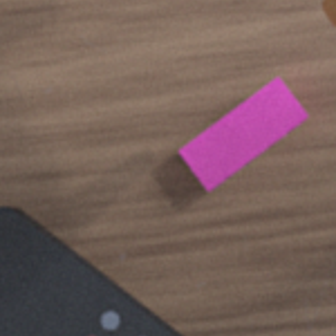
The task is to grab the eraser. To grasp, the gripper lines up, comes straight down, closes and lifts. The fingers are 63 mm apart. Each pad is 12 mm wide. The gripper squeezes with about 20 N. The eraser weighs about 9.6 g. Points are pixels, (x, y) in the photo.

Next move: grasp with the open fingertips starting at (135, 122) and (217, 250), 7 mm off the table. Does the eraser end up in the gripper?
No
